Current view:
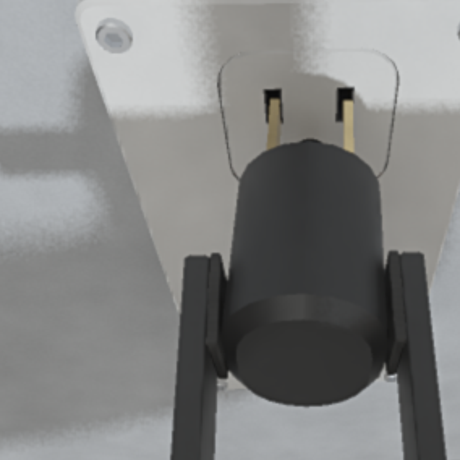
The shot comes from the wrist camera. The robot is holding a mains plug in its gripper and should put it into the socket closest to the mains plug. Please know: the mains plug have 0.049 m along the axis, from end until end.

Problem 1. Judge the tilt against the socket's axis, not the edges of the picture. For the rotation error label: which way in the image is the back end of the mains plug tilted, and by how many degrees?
Left, 4°

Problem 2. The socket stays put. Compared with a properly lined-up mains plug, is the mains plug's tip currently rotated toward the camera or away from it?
The tip is rotated 4° away from the camera.

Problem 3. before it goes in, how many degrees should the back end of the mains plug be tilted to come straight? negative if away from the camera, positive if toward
-4°

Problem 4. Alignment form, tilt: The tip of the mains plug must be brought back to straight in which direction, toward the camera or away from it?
The tip must be brought back 4° toward the camera.
